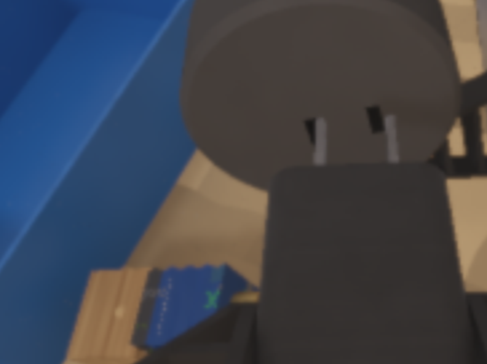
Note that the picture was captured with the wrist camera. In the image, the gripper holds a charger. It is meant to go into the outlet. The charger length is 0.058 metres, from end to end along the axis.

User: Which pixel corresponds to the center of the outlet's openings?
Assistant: [345, 125]
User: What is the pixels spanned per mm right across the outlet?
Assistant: 4.9
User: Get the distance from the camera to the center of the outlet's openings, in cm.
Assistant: 14.1 cm
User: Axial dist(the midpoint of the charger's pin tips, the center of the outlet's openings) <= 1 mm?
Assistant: no
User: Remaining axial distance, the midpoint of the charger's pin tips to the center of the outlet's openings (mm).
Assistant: 9.1 mm
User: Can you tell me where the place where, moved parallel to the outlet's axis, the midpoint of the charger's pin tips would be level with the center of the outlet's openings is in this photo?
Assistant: [352, 95]
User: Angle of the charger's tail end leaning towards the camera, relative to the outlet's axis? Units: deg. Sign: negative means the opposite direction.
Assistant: 5
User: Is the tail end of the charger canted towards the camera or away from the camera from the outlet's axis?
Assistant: towards
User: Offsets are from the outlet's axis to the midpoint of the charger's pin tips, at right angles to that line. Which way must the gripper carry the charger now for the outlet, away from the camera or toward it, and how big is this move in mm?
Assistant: Away from the camera, 7.9 mm.
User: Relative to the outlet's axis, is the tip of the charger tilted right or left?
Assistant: right
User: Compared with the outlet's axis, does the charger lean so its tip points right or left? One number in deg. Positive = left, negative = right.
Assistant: -2
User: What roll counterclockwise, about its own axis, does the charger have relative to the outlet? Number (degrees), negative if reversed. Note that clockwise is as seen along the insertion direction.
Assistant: -10
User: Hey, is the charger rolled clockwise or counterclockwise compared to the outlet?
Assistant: clockwise
